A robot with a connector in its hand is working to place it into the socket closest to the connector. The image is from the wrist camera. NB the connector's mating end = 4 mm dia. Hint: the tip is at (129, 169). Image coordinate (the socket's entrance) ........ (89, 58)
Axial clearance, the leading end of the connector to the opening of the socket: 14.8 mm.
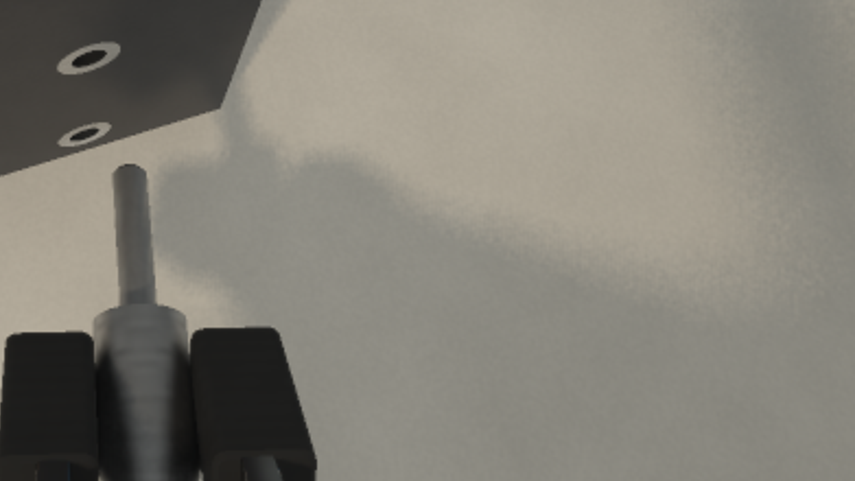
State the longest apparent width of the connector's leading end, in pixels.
24

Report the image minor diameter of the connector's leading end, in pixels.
12

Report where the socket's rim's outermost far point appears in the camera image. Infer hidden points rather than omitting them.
(91, 64)

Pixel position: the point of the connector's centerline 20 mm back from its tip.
(140, 341)

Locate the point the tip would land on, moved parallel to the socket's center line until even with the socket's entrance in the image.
(89, 57)

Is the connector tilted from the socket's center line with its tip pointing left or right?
Right

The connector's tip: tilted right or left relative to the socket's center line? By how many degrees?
14.2° right

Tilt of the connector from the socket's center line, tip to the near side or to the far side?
Far side
